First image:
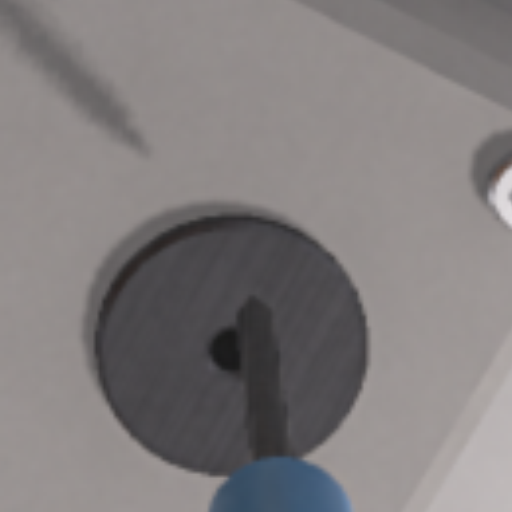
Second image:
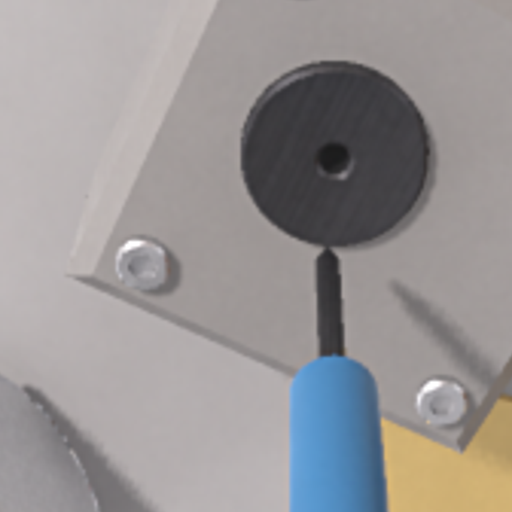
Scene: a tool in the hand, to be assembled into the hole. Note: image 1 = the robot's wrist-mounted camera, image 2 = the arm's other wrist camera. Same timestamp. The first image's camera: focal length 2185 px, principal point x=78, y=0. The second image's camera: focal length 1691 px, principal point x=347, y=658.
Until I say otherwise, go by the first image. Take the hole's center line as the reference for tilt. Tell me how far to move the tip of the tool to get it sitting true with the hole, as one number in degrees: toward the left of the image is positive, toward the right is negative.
2°
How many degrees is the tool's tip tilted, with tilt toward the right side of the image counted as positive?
2°
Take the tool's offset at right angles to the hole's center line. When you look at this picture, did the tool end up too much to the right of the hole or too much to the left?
right
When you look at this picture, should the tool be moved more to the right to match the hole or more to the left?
left
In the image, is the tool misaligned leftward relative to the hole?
No
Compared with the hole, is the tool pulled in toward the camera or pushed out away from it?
Pulled in
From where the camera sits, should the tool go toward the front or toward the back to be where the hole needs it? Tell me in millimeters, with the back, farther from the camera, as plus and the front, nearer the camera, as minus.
+5 mm
